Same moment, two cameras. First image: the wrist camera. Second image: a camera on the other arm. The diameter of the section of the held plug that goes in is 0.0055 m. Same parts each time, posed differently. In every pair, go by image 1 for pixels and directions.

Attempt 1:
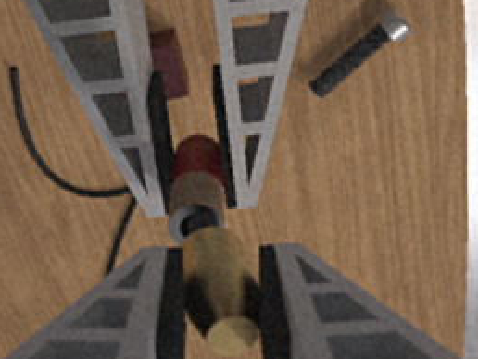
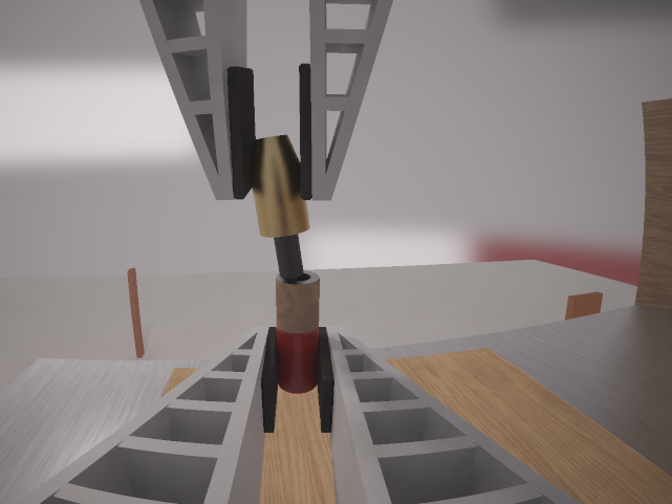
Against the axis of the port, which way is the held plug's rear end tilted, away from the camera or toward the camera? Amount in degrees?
Toward, 1°
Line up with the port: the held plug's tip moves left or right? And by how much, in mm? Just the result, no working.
Left, 1.0 mm
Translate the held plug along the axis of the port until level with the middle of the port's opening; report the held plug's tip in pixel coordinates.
(202, 220)

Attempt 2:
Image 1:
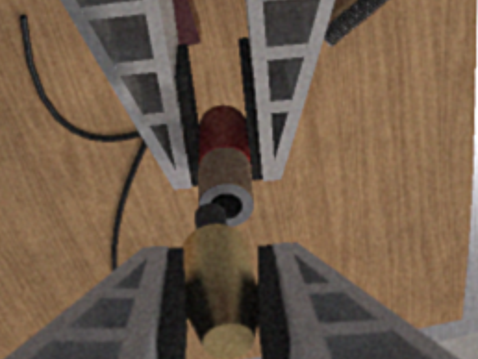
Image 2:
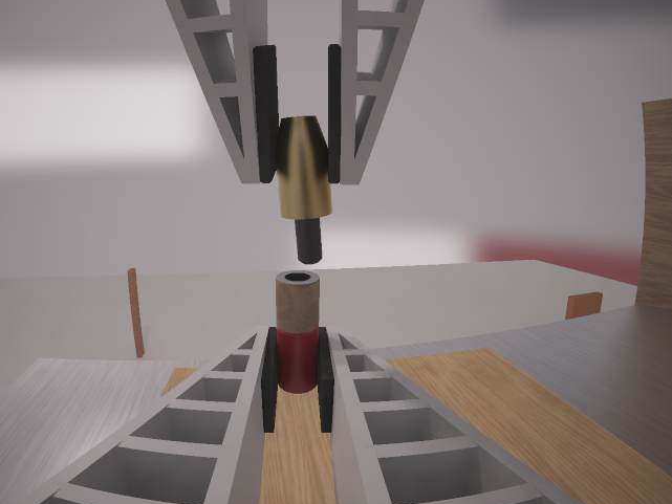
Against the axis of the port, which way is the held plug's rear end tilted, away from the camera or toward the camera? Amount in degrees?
Toward, 2°
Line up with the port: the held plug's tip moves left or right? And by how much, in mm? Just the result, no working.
Right, 3.1 mm
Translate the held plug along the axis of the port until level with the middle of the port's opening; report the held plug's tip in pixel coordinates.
(209, 198)

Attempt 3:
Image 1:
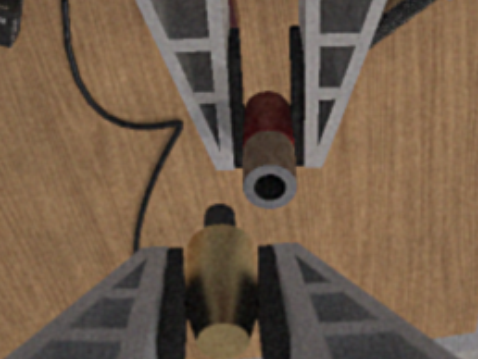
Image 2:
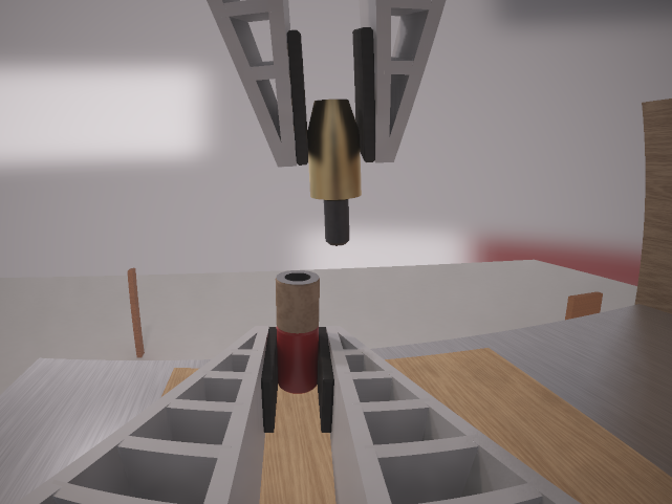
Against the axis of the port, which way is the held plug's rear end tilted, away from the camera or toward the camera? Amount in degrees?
Toward, 2°
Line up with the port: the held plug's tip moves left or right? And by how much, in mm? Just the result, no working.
Right, 9.0 mm
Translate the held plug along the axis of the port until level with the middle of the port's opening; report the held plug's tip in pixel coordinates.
(221, 187)

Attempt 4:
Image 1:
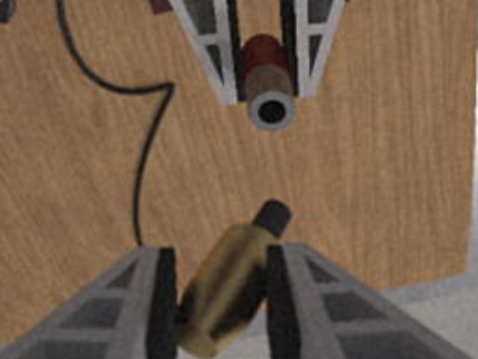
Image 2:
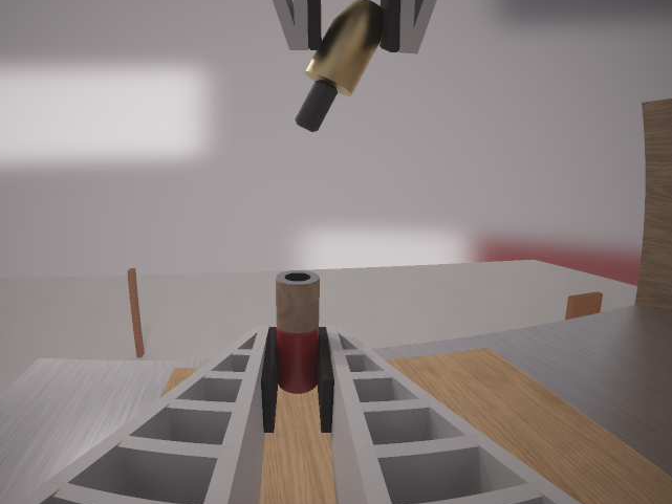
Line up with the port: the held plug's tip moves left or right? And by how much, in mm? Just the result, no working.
Right, 1.5 mm
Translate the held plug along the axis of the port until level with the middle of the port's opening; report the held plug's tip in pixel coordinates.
(264, 109)

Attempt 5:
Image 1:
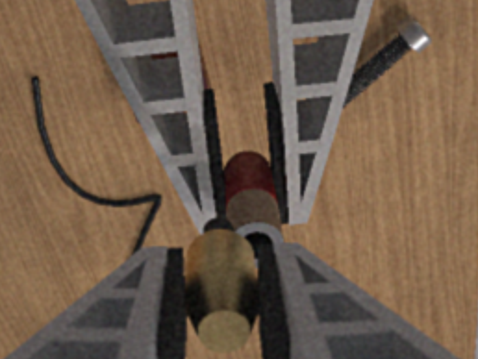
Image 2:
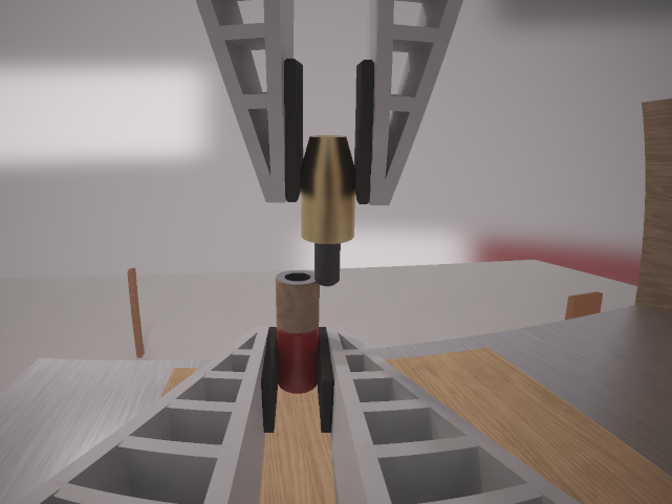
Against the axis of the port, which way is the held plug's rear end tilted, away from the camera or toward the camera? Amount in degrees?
Toward, 5°
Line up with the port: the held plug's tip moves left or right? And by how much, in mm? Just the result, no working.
Right, 6.6 mm
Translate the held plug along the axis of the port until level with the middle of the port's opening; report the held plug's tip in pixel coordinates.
(218, 228)
